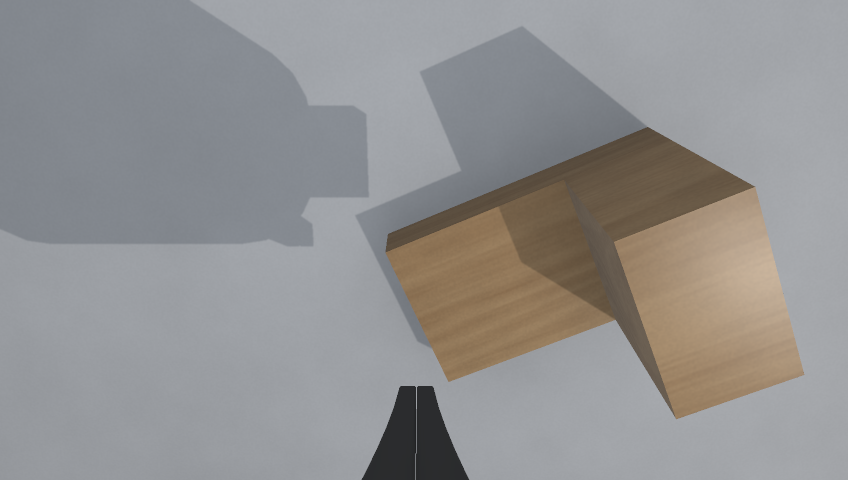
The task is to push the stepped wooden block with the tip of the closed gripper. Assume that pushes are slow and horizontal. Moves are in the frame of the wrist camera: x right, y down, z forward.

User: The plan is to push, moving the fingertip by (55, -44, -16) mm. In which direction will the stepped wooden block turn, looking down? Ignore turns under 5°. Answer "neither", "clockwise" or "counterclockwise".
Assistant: clockwise

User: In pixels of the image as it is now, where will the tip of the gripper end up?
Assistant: (679, 205)

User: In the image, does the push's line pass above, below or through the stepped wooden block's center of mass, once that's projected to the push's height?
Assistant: Above it

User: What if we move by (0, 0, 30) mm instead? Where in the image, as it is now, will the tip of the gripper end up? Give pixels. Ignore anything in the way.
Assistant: (417, 370)

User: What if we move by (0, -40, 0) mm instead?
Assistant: (416, 226)

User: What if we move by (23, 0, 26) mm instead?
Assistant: (502, 373)
